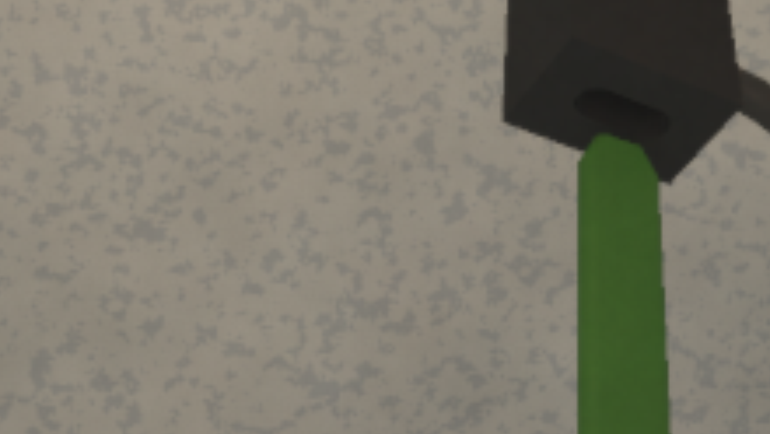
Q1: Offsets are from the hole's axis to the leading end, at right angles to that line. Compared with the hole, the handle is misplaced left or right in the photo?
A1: Left
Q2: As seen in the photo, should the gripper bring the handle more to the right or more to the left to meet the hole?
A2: It should bring it more to the right.
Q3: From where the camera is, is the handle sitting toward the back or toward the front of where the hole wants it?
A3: back
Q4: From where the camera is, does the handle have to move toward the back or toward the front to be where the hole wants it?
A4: front
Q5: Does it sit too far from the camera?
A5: Yes.
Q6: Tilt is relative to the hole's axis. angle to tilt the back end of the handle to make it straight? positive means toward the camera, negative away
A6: +6°
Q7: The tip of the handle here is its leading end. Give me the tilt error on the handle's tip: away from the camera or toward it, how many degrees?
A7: Toward the camera, 6°
